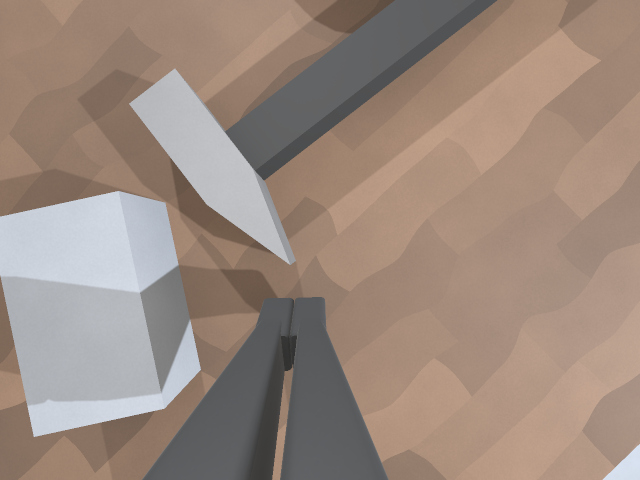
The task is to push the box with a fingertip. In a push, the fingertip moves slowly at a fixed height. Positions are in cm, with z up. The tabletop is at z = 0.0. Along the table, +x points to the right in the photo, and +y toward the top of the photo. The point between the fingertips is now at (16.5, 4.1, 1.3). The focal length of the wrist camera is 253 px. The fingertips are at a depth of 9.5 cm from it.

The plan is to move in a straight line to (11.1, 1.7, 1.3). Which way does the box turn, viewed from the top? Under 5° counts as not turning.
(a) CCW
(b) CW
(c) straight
b

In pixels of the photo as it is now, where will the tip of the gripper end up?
(150, 377)

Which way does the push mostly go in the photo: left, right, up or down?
left

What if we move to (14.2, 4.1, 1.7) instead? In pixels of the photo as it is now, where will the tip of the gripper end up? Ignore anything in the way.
(229, 317)

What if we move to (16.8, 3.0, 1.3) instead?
(301, 341)
